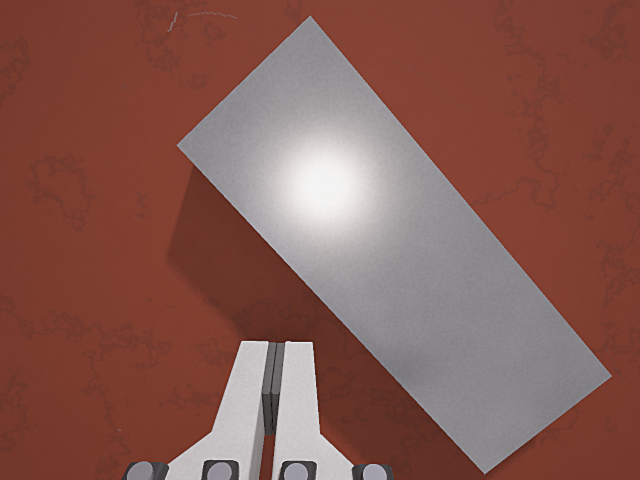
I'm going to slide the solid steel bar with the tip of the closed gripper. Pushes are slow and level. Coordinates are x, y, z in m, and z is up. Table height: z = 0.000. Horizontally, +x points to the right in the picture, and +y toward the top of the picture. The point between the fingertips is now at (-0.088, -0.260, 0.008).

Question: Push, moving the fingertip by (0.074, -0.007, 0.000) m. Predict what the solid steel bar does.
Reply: It slides, and turns counterclockwise by about 25° (seen from above).

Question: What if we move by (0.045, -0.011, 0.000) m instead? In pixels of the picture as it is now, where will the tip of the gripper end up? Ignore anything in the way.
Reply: (431, 397)

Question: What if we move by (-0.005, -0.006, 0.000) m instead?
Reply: (261, 383)

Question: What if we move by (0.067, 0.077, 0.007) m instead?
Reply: (547, 77)
